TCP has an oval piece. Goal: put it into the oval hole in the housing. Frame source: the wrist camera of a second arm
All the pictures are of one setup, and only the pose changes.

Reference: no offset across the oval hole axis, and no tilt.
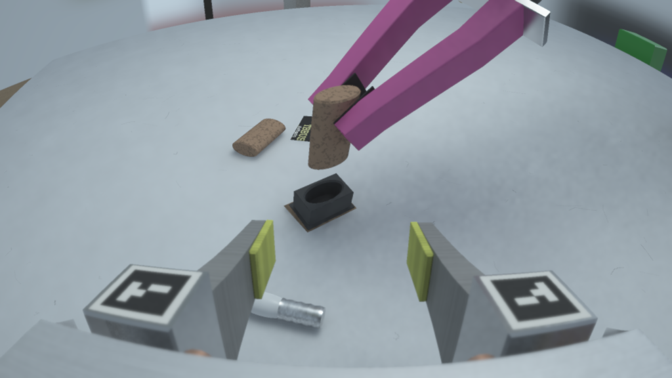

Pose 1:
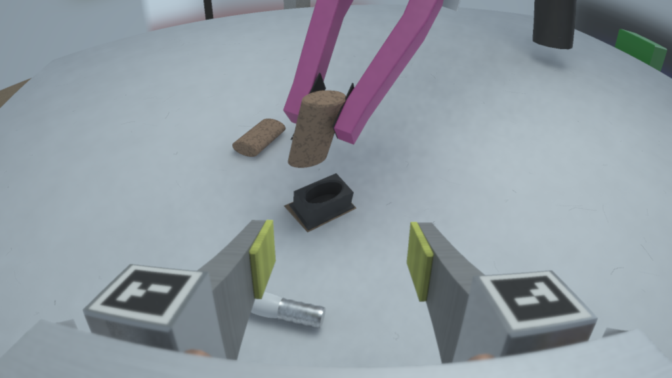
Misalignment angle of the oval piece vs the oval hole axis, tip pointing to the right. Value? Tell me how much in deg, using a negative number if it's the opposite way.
-8
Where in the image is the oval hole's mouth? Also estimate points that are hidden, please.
[324, 191]
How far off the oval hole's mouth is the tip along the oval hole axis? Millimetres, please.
20.6 mm

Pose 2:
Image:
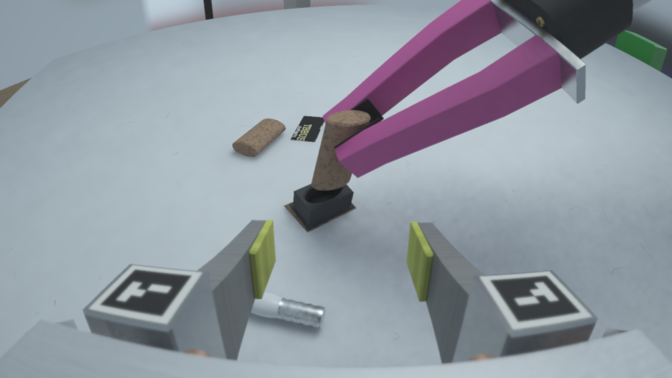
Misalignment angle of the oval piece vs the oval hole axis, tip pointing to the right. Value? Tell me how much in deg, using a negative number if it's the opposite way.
-5
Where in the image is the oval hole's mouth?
[324, 191]
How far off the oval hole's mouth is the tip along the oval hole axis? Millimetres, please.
14.6 mm

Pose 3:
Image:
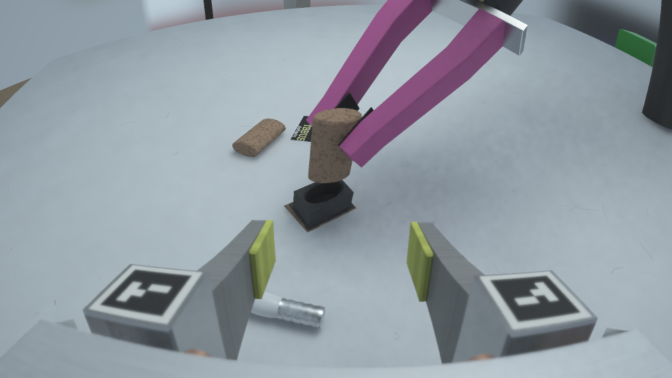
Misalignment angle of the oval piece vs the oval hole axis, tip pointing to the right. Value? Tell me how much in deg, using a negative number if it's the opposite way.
0
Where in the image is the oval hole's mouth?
[324, 191]
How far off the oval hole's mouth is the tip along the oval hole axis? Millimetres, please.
11.8 mm

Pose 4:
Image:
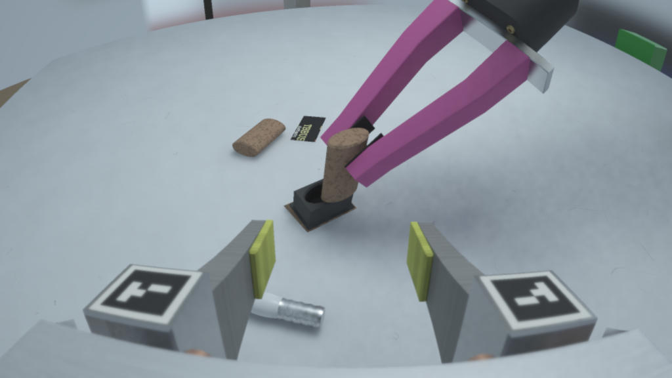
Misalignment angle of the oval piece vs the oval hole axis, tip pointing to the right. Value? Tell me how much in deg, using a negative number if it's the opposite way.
1
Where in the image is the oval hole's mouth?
[324, 191]
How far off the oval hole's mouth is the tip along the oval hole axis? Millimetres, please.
0.3 mm

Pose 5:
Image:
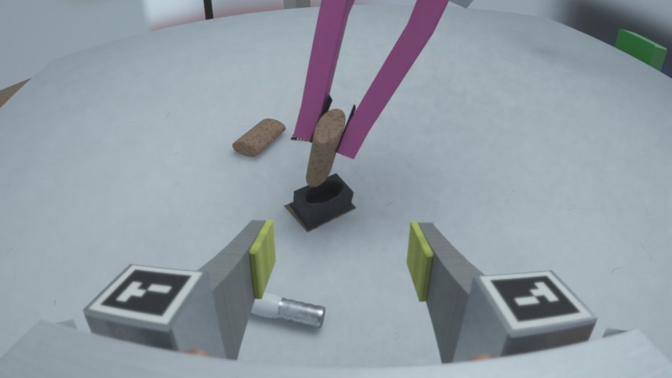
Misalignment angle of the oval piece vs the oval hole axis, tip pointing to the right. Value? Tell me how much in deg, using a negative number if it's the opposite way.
-4
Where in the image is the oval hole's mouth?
[324, 191]
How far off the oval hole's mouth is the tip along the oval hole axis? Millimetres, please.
11.5 mm

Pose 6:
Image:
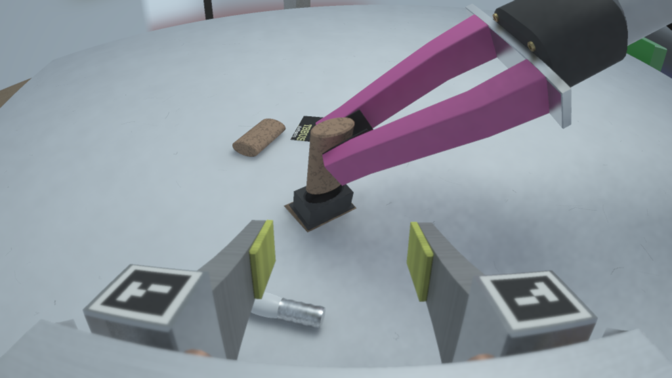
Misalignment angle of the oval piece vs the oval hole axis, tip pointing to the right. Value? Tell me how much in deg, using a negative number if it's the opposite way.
0
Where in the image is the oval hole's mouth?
[324, 191]
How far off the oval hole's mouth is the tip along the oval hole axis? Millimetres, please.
6.4 mm

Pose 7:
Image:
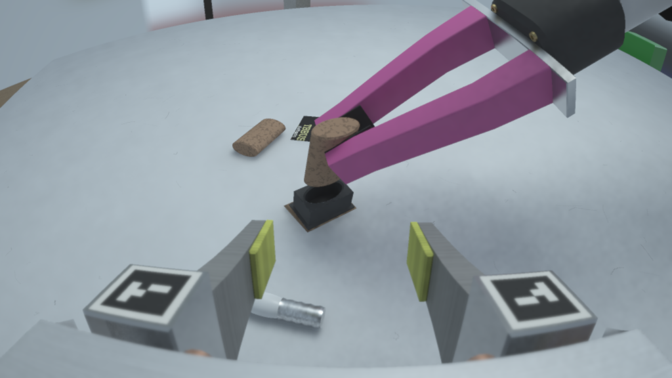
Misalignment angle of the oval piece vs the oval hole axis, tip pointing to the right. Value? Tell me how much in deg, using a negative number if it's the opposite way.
-3
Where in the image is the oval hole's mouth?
[324, 191]
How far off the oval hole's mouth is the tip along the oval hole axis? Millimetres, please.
11.4 mm
